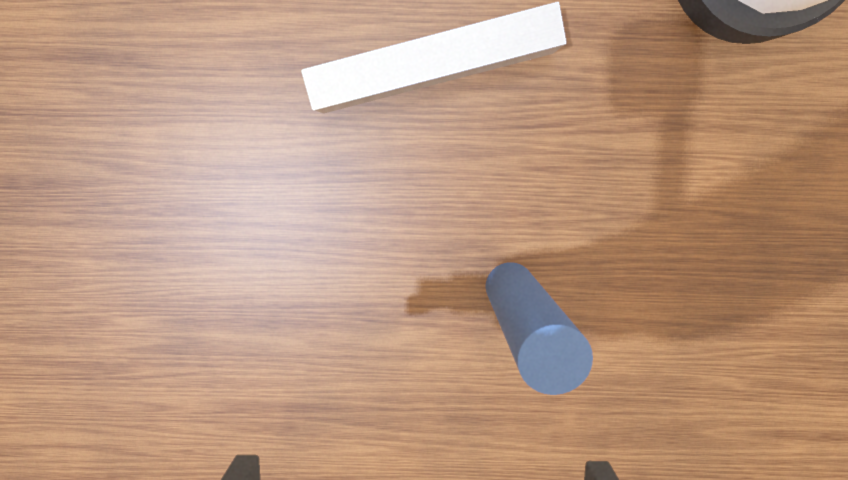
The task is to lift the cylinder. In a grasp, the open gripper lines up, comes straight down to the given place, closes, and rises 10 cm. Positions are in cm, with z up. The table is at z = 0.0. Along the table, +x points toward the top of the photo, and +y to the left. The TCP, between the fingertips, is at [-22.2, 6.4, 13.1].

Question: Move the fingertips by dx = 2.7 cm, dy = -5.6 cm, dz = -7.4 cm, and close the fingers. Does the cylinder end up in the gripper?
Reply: Yes.

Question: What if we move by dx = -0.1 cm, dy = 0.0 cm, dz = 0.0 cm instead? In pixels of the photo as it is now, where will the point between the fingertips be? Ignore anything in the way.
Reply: [421, 474]

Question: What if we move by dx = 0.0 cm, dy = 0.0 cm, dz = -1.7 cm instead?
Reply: [422, 440]
